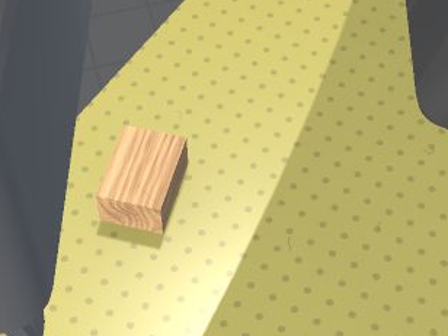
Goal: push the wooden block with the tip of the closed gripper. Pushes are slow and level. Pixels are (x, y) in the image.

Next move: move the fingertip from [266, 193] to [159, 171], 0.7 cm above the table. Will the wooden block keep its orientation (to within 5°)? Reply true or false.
false
